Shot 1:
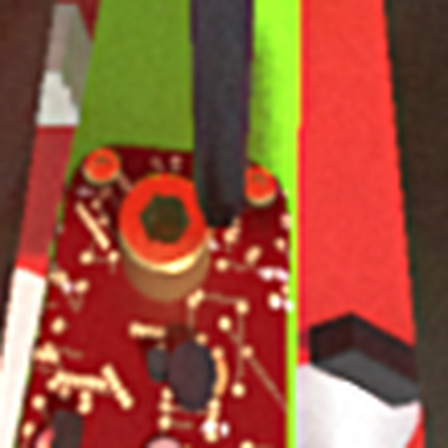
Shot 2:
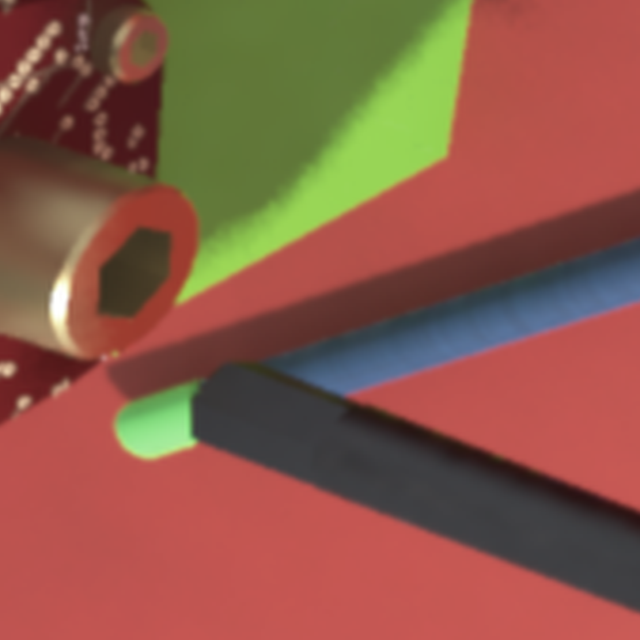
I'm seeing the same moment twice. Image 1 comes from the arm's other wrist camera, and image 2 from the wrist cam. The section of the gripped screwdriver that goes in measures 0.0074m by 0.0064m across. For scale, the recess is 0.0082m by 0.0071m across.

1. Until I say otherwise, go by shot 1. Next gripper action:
Swing the gripped screwdriver's rear end 5° away from the camera, pivoting on its leading end. Turn it 3° clockwise, as seen from its rear end. Move the gripped screwdriver 8.1 mm left and 1.3 mm away from the camera. Then guide it straight in.
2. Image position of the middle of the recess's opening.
x=164, y=218
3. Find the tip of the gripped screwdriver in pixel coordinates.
x=220, y=205
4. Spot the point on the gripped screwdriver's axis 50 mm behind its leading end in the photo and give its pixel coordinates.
x=222, y=16
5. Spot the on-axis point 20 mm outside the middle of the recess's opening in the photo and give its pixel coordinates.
x=162, y=145
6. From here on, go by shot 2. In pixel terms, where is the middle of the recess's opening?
x=135, y=273
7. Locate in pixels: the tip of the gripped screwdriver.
x=219, y=397
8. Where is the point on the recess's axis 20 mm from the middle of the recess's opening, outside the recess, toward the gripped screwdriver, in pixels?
x=411, y=366
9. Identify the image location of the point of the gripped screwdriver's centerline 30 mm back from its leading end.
x=591, y=542
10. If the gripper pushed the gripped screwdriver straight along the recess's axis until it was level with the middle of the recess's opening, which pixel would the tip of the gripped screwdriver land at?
x=124, y=367
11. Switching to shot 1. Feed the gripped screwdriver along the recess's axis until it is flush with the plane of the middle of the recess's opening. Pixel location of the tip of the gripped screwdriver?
x=219, y=229
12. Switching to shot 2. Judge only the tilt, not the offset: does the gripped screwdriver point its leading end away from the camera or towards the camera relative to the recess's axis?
Away
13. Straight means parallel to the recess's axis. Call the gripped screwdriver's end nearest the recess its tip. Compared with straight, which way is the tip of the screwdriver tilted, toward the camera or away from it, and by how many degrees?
Away from the camera, 4°
